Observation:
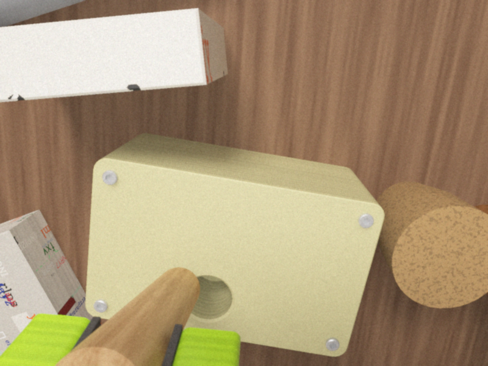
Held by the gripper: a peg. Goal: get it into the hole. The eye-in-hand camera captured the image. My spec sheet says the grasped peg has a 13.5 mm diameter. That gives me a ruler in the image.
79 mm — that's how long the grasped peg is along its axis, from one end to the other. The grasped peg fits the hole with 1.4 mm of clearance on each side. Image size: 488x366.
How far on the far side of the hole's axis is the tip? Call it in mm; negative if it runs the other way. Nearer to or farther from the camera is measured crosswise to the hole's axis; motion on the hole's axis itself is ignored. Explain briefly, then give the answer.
Tip at (179, 288), hole at (207, 299)
Gap along the axis ≈ 2.9 mm
Pushed straight in, it lands at (180, 283)
Its miss has a component of 8.3 px towards the camera
Scale that way ≈ 2.71 px/mm
Offset = 8.3 / 2.71 = 3.1 mm
Answer: -3.1
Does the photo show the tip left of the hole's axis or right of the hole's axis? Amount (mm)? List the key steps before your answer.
Tip at (179, 288), hole at (207, 299)
Gap along the axis ≈ 2.9 mm
Pushed straight in, it lands at (180, 283)
Its miss has a component of 29.9 px left
Scale that way ≈ 3.09 px/mm
Offset = 29.9 / 3.09 = 9.7 mm
Answer: left, 9.7 mm
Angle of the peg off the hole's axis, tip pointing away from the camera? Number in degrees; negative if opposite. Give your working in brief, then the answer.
If it were straight, the peg would be seen about 33° from end-on
It's seen about 13° from end-on
Its tail end leans 33 - 13 = 20° towards the camera, so its tip points away from the camera
Answer: 20
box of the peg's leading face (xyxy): [162, 271, 195, 304]
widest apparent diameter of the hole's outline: 50 px
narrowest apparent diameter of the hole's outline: 43 px
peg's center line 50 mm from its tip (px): (142, 335)
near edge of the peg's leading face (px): (184, 272)
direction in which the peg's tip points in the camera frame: [-0.01, 0.07, 1.00]
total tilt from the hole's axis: 21 deg
